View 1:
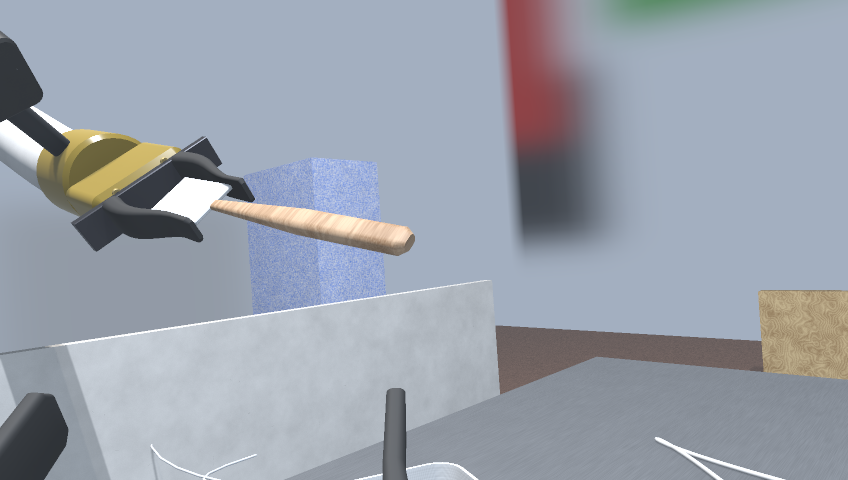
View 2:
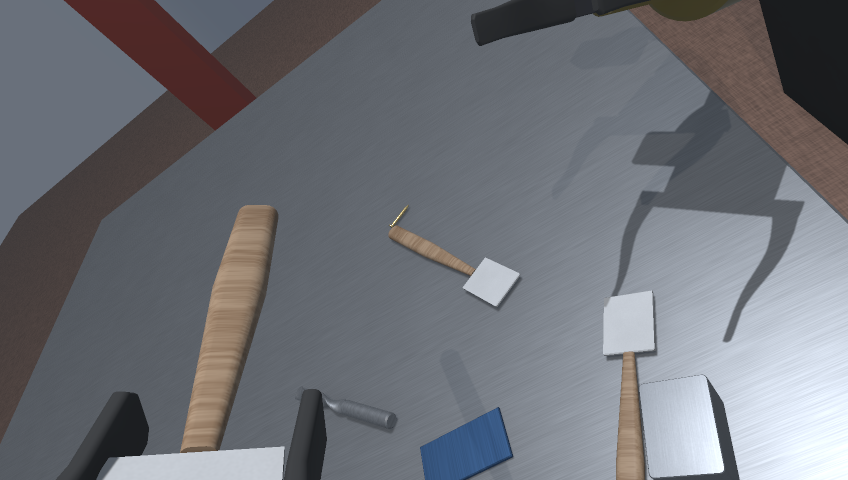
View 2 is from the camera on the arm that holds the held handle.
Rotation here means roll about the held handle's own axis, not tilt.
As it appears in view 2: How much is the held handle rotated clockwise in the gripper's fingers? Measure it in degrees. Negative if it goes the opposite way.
4.4
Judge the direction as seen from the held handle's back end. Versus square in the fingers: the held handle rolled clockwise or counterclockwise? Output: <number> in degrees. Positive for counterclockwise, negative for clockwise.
-4.4
